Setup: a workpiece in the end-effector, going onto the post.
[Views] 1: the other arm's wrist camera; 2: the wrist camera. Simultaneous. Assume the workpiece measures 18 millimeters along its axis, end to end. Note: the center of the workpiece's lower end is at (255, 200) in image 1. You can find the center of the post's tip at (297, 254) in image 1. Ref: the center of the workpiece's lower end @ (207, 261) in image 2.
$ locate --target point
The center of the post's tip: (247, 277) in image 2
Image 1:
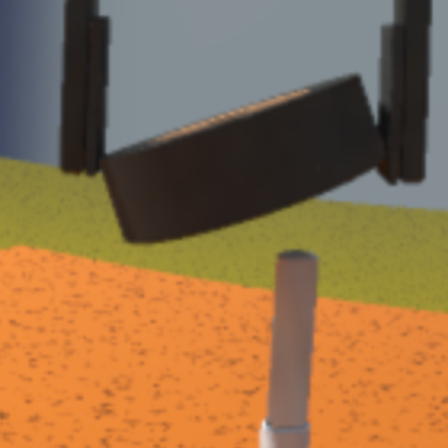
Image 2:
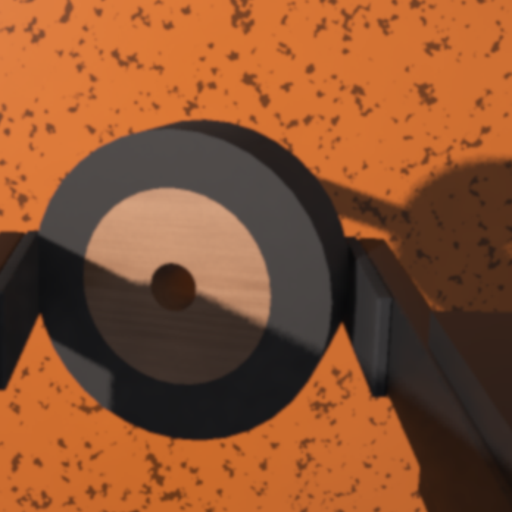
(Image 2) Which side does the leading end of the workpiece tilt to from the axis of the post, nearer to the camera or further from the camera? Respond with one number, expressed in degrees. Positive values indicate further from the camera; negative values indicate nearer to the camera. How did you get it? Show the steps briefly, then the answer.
Leading end at (207, 261)
10 mm back along its center line: (189, 274)
If it were straight, that would be at (208, 279)
The difference has a component of 5.2 px nearer to the camera
At about 5.11 px/mm, that's 5.2 / 5.11 = 1.0 mm
Its back end leans asin(1.0 / 10) = 6° that way, so its leading end points further from the camera
So: 6
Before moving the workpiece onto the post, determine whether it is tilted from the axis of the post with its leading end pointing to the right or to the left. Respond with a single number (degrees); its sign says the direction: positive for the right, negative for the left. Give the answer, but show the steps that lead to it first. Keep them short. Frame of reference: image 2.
Leading end at (207, 261)
10 mm back along its center line: (189, 274)
If it were straight, that would be at (208, 279)
The difference has a component of 18.0 px to the left
At about 5.37 px/mm, that's 18.0 / 5.37 = 3.4 mm
Its back end leans asin(3.4 / 10) = 20° that way, so its leading end points to the right
So: 20
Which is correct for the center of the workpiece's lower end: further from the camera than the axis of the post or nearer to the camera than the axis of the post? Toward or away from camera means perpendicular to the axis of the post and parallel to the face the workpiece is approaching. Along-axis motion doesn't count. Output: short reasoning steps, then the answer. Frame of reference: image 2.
Image 2: leading end at (207, 261), post at (247, 277)
Image 1: leading end at (255, 200), post at (297, 254)
Let g be the gap along the axis, d the offset away from image 2's camera, and s the offset to the right in image 2
s ≈ -7.8 mm
In image 2 it looks -4.3 mm out along the axis: 0.35 g + 0.93 d + 0.06 s = -4.3
In image 1 it looks 10.9 mm out along the axis: 0.97 g - 0.22 d + 0.05 s = 10.9
Solving: g = 9.9 mm, d = -7.8 mm
So: nearer
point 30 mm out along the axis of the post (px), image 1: (304, 107)
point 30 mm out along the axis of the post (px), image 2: (257, 337)
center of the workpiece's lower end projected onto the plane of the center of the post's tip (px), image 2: (207, 245)
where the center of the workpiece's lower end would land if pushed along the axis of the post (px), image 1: (253, 245)
